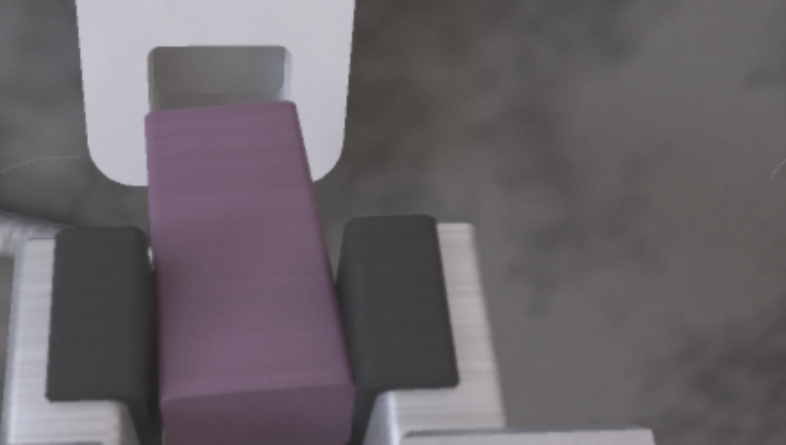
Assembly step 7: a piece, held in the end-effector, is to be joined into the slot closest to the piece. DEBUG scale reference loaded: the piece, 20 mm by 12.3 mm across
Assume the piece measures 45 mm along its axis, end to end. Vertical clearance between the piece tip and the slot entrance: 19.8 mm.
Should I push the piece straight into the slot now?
Not yet. Tilt the piece's rear end 4.4° left and 14.4° toward the camera, pivoting on its leading end. Twist it 2.5° clockwise, as seen from its rear end. Shift the piece 1 mm away from the camera. Then slide it straight in.
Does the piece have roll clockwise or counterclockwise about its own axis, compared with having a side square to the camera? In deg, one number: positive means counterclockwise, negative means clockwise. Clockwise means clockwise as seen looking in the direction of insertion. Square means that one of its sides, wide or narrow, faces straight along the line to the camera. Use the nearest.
-4.3
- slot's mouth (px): (219, 90)
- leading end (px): (221, 141)
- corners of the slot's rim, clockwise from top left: (146, 46), (293, 45), (288, 132), (150, 133)
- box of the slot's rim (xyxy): [146, 45, 293, 133]
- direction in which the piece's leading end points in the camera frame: [-0.08, -0.76, 0.65]
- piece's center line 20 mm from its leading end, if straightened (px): (222, 216)
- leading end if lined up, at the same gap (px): (220, 148)
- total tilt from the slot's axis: 15.1°
